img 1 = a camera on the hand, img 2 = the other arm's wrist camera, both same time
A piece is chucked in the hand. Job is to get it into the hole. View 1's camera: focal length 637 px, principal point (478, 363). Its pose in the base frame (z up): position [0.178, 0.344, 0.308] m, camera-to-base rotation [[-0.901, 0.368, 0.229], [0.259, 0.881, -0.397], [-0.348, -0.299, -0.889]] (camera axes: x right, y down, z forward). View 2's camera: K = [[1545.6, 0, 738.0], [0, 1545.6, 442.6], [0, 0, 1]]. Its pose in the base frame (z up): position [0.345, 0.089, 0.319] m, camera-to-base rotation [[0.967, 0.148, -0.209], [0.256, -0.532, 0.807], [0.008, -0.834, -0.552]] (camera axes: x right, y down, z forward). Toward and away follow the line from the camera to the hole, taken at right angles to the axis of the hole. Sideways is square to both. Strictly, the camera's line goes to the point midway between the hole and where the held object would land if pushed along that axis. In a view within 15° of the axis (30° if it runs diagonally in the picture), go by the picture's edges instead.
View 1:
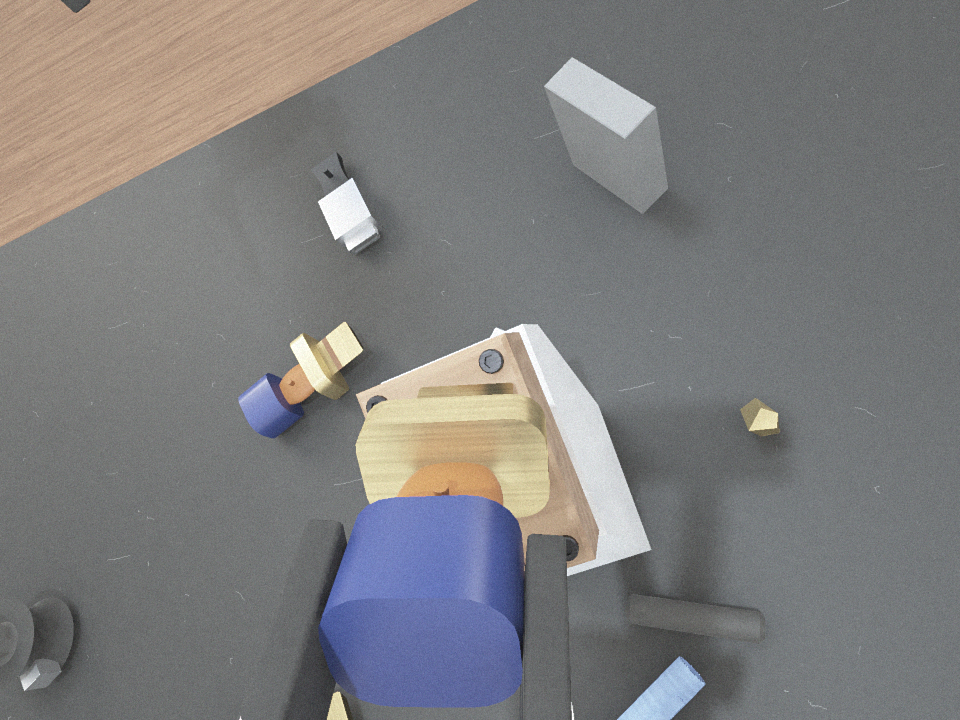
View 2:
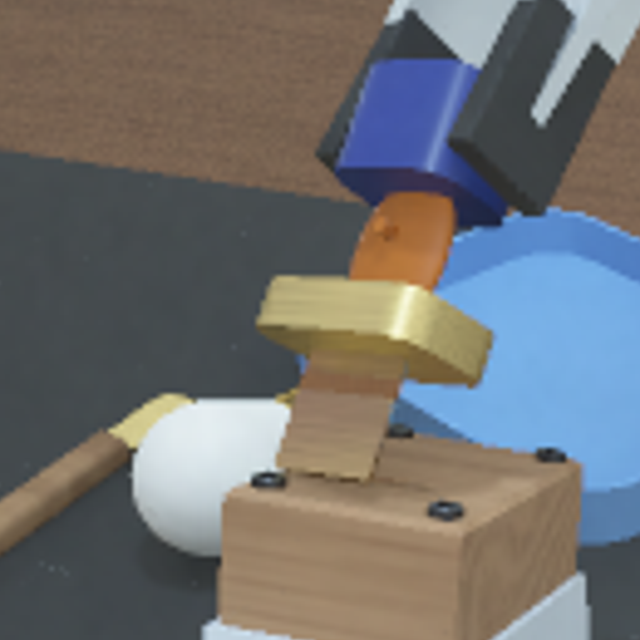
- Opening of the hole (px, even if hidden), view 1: (465, 434)
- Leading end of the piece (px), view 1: (467, 391)
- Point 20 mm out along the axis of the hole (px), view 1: (444, 449)
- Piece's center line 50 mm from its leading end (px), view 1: (442, 534)
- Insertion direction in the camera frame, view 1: [0.22, -0.06, 0.97]
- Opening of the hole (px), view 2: (380, 480)
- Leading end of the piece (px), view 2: (328, 476)
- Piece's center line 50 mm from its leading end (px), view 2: (413, 217)
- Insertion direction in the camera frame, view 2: [-0.10, 0.97, 0.21]
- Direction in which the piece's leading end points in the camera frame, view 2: [-0.25, 0.94, -0.24]
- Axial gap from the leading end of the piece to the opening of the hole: 1.9 mm
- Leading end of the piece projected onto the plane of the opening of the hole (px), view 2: (327, 487)
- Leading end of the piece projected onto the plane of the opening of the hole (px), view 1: (469, 391)
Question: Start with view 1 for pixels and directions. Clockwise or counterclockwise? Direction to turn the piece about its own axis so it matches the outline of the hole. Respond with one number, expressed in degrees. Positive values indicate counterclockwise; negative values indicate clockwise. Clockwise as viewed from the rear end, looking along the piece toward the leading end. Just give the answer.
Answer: 20.2
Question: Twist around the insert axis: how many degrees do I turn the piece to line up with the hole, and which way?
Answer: 20.2°, counterclockwise
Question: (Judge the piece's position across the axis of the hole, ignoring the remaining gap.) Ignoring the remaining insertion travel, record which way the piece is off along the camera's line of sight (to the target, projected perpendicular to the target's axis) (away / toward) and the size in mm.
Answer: Toward, 6.4 mm
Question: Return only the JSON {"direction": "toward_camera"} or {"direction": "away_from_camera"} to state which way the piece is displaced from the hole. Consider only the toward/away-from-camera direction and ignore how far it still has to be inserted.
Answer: {"direction": "toward_camera"}
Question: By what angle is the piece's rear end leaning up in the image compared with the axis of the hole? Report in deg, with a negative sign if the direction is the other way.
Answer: -26.1
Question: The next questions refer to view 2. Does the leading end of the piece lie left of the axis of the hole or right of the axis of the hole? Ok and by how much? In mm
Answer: Left, 9.0 mm
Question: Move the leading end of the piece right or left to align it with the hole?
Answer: Right
